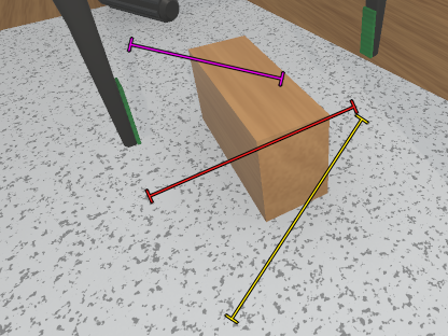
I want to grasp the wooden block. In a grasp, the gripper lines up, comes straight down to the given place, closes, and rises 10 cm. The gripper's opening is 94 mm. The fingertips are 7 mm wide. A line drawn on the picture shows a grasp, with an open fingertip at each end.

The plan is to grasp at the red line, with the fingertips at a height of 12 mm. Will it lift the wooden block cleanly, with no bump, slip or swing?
Yes.
